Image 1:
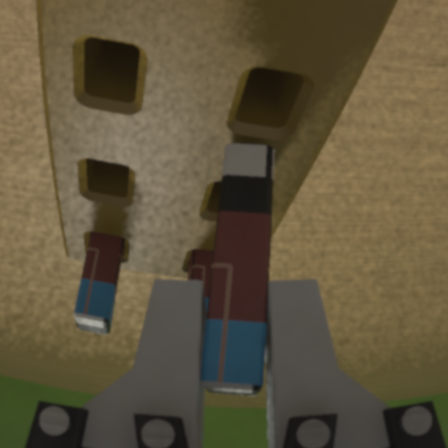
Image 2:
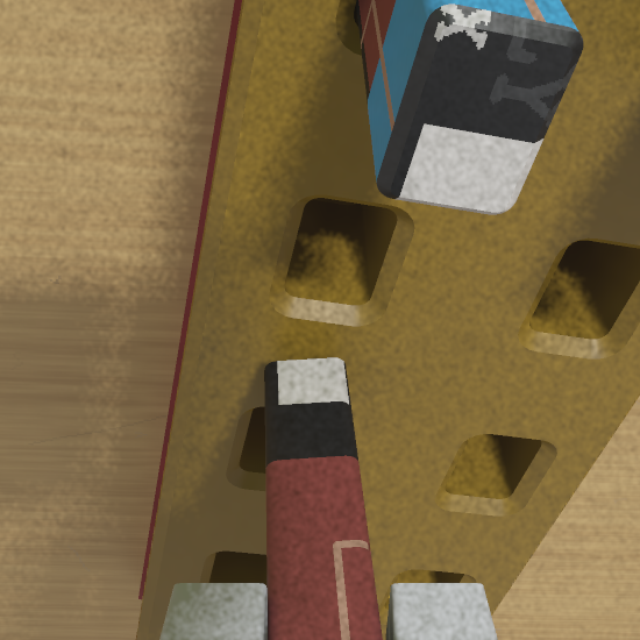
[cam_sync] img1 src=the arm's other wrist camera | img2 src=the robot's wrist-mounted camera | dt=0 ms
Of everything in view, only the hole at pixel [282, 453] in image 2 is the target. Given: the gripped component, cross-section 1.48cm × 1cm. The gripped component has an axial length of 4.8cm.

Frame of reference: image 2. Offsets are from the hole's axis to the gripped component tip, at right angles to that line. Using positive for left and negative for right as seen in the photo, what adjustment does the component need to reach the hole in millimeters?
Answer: +3 mm
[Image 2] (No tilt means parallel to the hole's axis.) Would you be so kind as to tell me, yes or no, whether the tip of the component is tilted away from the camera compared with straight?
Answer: Yes
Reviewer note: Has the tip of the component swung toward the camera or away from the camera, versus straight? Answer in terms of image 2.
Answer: The tip has swung 6° away from the camera.
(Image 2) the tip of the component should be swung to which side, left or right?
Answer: right
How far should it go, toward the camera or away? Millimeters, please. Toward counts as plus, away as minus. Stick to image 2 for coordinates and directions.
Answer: -15 mm
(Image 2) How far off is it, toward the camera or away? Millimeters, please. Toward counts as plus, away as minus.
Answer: +15 mm
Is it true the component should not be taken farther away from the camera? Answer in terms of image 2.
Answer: No
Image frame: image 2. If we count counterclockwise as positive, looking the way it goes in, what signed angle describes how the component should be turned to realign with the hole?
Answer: -12°
